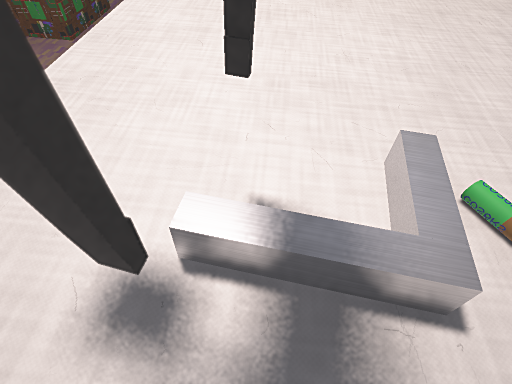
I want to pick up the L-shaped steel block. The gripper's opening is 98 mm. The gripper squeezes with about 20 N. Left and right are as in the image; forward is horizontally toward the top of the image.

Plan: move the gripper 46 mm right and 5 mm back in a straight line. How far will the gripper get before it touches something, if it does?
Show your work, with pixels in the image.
Path of the gripper's tip: (197, 139) to (322, 152)
Height above the table: 74 mm to 74 mm
Nothing is in the way.
Answer: All the way
